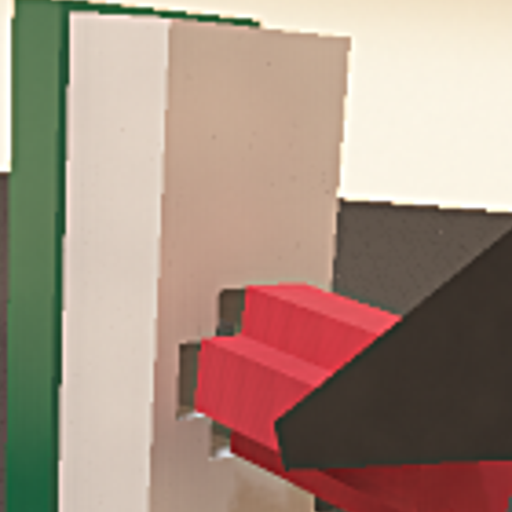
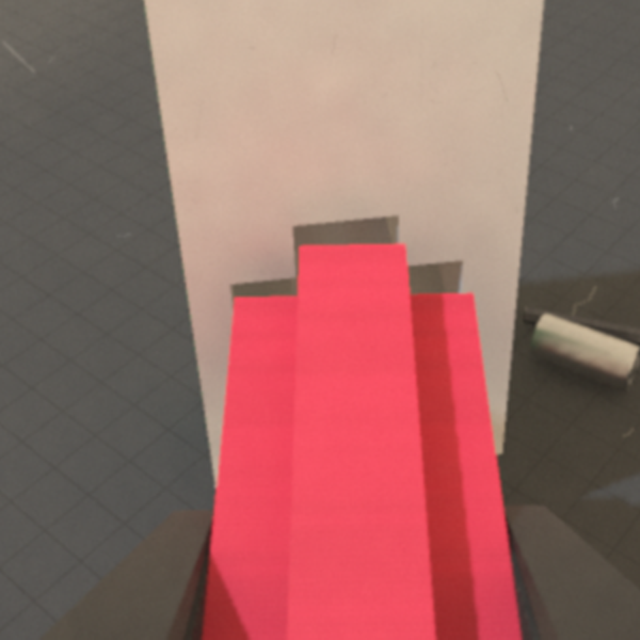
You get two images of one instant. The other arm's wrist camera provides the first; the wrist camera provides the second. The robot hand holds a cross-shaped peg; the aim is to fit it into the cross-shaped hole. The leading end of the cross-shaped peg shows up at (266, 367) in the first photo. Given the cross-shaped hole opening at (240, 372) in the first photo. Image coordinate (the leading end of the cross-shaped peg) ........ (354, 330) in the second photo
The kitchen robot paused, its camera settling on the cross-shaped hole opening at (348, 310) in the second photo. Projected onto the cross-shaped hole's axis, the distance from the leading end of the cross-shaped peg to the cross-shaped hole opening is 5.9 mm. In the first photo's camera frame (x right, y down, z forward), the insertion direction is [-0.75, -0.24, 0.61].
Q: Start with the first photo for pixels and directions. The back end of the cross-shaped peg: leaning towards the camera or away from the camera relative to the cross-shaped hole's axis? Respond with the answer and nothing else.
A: towards
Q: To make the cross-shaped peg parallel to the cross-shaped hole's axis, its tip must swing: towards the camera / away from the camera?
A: towards
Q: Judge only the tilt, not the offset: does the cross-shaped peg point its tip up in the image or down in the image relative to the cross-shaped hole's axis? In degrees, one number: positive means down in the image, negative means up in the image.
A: -5
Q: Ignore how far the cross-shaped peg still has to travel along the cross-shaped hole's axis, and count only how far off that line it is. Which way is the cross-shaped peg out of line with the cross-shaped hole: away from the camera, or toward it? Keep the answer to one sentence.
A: It is out of line toward the camera.
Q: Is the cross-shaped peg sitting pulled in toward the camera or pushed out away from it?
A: Pulled in toward the camera, 0.6 mm.
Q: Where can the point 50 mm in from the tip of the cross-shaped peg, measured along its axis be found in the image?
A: (481, 459)
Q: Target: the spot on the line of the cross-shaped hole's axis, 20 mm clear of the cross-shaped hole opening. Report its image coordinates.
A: (327, 397)
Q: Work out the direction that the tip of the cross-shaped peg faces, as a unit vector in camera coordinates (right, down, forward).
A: [-0.66, -0.32, 0.68]
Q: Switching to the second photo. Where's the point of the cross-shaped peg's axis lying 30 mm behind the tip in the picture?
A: (359, 545)
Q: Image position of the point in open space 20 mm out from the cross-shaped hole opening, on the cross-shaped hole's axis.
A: (371, 427)
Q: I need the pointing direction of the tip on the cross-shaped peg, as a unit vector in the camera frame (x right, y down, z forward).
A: [0.00, -0.64, 0.77]
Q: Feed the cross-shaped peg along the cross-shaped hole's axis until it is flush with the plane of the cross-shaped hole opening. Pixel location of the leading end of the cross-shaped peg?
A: (348, 298)
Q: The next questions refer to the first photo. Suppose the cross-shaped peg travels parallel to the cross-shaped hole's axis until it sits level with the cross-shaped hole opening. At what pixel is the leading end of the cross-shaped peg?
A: (241, 361)
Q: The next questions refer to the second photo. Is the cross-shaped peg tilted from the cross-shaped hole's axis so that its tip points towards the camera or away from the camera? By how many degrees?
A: towards, 3 degrees
